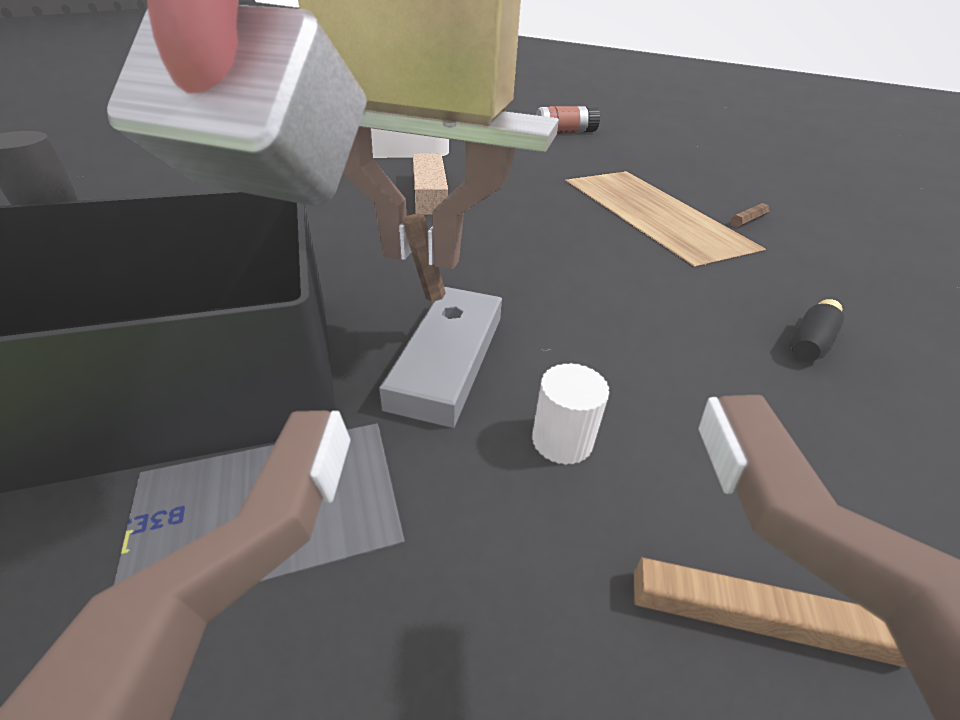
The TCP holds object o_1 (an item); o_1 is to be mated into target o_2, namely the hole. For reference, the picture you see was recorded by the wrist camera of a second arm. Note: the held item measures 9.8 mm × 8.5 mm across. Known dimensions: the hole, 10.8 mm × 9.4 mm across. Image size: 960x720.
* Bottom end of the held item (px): (435, 296)
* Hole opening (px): (452, 312)
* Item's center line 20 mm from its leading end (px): (425, 259)
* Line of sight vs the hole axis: 54.9 degrees
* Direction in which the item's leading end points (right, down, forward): [0.19, 0.75, 0.64]
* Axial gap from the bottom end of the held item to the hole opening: 9.5 mm
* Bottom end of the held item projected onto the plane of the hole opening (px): (436, 312)
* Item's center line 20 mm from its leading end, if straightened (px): (435, 258)
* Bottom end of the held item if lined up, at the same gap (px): (452, 296)
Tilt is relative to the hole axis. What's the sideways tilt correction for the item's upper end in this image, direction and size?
Right, 13.1°
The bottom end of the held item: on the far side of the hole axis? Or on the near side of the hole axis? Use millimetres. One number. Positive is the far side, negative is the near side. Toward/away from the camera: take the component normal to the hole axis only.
0.0
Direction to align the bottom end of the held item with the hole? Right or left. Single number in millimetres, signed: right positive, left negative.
7.7
